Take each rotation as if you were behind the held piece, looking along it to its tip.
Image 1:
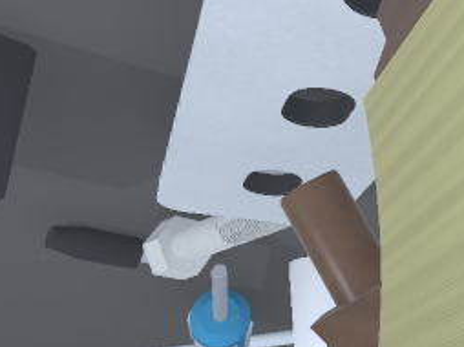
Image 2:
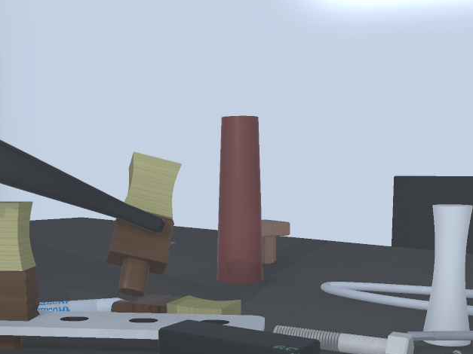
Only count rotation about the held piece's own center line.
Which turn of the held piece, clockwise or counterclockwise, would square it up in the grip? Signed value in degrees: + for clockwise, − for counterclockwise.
-7.2

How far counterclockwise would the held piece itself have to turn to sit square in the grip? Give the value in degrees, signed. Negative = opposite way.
7.2
